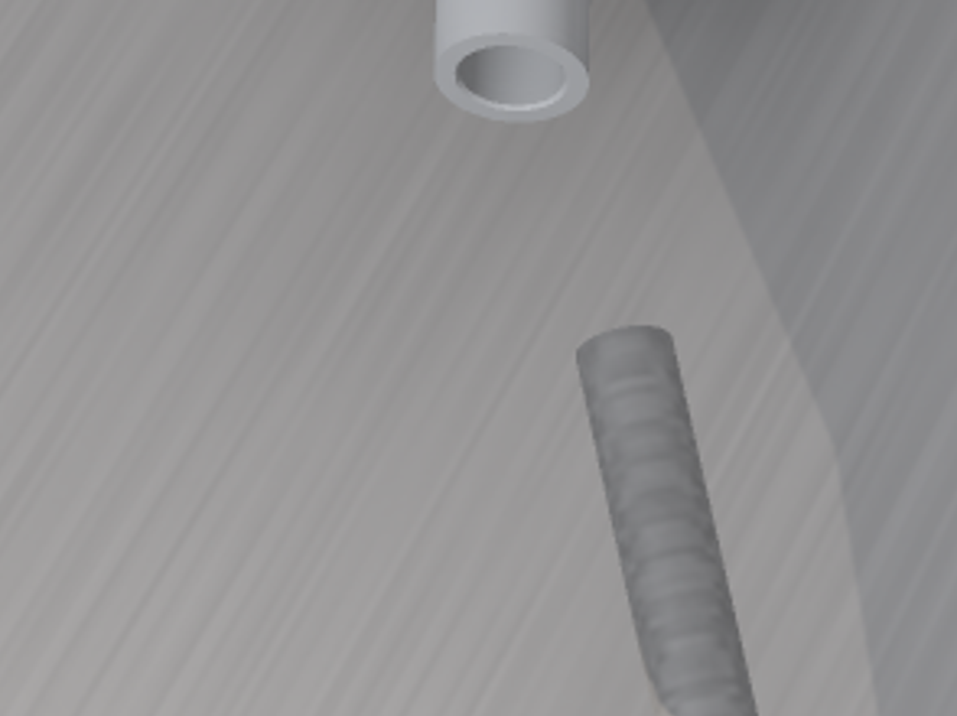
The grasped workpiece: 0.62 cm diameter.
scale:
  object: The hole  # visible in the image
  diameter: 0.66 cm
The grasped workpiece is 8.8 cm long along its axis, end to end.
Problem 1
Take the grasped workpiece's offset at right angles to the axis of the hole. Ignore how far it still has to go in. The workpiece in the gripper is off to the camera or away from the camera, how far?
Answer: Away from the camera, 2.8 mm.

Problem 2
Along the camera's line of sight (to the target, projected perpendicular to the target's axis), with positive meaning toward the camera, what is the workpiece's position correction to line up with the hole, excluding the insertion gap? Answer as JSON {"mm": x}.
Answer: {"mm": 2.8}

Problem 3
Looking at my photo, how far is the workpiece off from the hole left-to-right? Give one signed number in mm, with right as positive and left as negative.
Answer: +7.2 mm

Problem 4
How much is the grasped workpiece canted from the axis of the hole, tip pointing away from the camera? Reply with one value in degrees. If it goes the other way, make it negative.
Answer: -2.9

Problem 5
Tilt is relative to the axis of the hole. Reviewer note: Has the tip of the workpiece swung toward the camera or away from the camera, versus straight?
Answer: The tip has swung 2.9° toward the camera.

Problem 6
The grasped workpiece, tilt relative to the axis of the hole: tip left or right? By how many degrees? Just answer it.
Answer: 11.9° left

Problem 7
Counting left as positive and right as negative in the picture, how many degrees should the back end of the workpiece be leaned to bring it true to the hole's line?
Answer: 11.9°
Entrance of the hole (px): (511, 78)
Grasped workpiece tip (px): (624, 348)
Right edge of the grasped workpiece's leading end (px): (672, 340)
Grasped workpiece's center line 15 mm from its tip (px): (673, 570)
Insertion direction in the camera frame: [-0.03, -0.95, 0.30]
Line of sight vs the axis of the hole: 56.4°
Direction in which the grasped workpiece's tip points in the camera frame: [-0.23, -0.95, 0.21]
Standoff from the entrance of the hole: 17.2 mm
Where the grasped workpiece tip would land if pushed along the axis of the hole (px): (625, 110)
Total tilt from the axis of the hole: 12.3°
